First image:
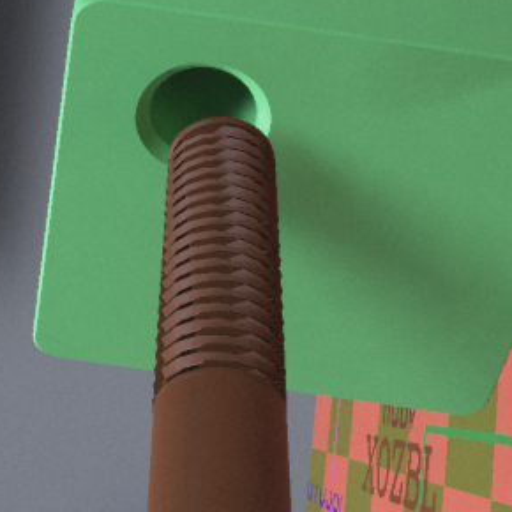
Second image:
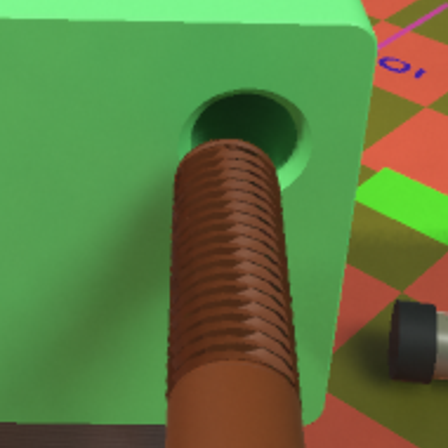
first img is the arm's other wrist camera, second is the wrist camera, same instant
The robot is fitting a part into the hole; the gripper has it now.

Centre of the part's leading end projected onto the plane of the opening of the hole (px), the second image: [223, 164]
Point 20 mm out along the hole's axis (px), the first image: [201, 202]
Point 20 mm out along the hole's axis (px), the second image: [259, 226]
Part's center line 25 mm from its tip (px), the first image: [220, 277]
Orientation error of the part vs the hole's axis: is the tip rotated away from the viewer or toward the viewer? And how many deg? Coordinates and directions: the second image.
1° away
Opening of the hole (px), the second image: [244, 146]
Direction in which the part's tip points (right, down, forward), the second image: [0.07, -0.49, 0.87]
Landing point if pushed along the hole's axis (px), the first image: [221, 139]
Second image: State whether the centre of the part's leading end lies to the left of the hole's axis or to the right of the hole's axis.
Left
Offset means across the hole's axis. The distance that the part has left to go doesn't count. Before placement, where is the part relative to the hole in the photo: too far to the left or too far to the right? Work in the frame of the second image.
It's too far to the left.
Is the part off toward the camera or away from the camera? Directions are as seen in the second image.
away from the camera
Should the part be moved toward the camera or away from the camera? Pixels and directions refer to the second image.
toward the camera
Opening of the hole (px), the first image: [202, 119]
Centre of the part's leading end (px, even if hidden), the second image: [226, 180]
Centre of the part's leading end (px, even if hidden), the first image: [221, 155]
